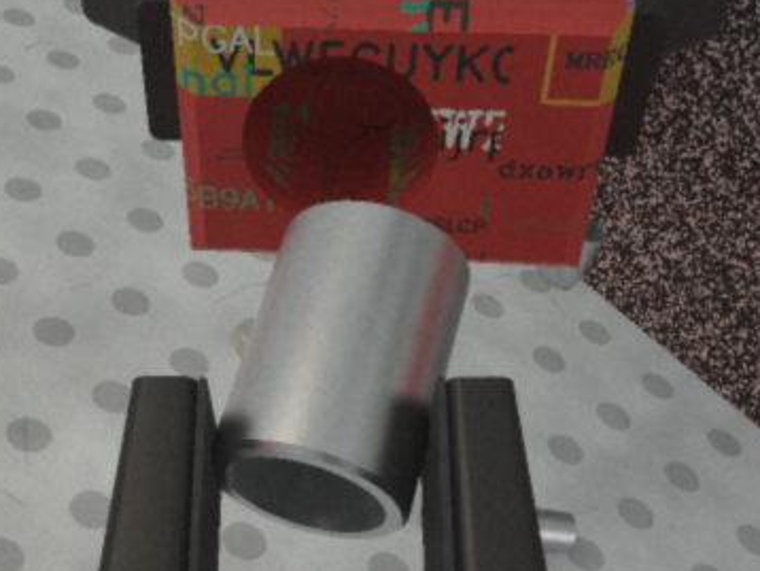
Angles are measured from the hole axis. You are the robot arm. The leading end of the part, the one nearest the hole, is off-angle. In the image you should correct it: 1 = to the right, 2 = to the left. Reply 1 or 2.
2
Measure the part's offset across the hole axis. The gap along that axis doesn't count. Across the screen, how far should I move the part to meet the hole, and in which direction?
4.7 mm to the left
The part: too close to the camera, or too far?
Too far
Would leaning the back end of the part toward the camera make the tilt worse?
No
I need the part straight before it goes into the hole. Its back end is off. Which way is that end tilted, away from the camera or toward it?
Away from the camera.
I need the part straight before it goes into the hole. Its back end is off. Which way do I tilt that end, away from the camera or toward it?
Toward the camera.
